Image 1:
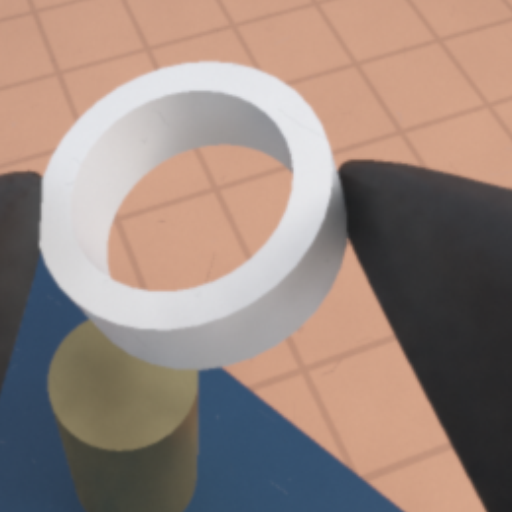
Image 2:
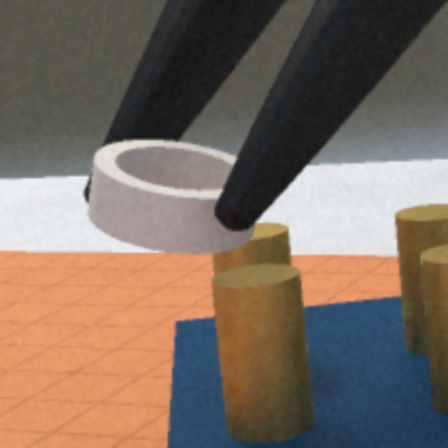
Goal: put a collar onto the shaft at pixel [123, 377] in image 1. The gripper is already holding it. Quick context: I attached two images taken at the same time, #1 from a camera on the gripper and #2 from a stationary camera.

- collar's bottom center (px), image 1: (206, 234)
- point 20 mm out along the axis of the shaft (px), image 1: (115, 319)
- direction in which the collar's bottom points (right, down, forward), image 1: [0.29, 0.53, 0.80]
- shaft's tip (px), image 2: (255, 275)
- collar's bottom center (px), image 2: (171, 222)
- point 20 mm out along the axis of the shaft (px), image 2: (248, 205)
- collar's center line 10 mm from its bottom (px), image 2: (176, 188)
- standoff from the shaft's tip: 17.7 mm
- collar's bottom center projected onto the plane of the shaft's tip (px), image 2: (178, 284)
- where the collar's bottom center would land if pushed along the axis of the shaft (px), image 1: (205, 289)

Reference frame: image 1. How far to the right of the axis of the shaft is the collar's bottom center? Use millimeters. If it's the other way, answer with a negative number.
14.8

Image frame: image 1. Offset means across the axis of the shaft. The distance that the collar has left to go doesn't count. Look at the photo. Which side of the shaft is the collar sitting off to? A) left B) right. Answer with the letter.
B

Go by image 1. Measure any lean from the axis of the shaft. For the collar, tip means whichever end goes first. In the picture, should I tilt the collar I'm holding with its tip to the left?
Yes

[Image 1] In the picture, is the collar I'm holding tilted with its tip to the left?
No

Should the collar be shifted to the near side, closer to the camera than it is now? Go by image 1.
Yes

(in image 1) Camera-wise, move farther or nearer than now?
Nearer

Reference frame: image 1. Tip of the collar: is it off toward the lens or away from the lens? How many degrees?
Away from the lens, 4°

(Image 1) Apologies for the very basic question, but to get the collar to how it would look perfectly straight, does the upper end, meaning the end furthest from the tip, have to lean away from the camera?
Yes
